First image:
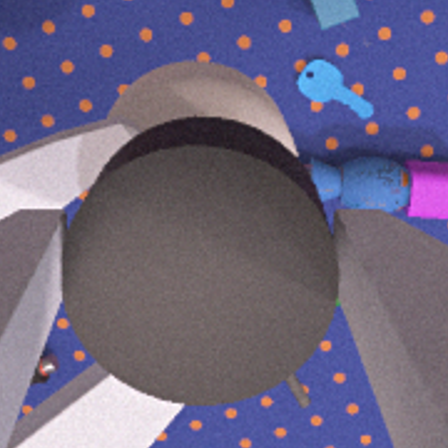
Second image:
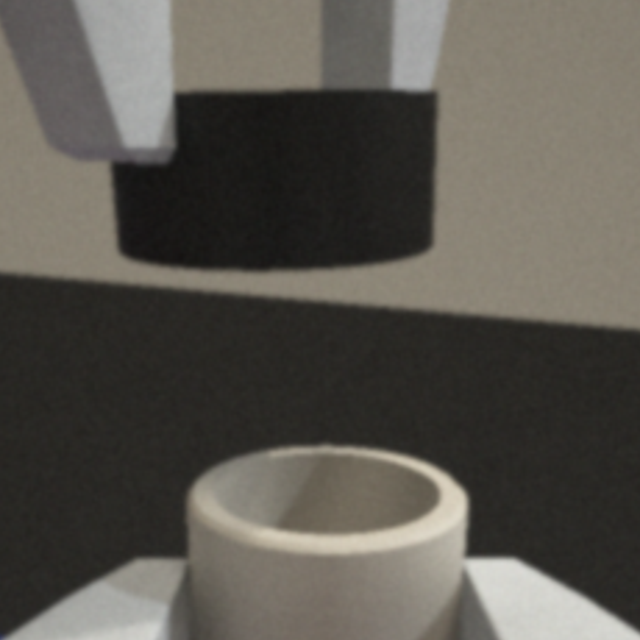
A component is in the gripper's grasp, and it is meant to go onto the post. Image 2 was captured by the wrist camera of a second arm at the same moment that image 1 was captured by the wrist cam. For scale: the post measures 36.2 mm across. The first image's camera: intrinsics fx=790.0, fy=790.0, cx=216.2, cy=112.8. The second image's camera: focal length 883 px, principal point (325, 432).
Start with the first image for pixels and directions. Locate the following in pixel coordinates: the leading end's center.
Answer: (204, 233)
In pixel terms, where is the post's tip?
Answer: (193, 227)
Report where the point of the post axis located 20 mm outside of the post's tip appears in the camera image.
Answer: (192, 266)
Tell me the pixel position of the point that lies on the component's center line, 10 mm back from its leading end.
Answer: (201, 257)
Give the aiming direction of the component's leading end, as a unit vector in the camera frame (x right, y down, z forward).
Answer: [0.03, -0.22, 0.97]
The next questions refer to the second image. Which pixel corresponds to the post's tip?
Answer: (327, 489)
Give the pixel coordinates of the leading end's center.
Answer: (277, 245)
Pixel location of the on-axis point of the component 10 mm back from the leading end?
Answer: (274, 164)
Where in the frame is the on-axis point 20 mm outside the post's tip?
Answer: (330, 338)
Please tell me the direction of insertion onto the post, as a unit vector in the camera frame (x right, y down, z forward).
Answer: [-0.01, 0.95, 0.30]
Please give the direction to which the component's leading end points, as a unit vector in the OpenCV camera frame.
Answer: [0.01, 0.94, 0.34]
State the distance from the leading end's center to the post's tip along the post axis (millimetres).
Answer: 30.3
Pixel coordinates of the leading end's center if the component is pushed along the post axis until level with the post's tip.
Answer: (277, 467)
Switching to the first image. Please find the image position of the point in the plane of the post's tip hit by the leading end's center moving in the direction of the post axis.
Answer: (204, 179)
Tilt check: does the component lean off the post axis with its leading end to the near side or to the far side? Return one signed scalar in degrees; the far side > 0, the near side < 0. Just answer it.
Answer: 0
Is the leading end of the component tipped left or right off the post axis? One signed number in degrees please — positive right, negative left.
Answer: 3
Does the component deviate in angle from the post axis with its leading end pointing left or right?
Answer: Right
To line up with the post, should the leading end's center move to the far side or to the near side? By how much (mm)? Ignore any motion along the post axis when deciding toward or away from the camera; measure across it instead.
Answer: 10.4 mm to the far side
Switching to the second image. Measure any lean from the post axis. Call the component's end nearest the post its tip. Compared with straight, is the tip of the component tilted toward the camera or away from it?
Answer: The tip is tilted 3° away from the camera.
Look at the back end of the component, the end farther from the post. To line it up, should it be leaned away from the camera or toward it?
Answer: Away
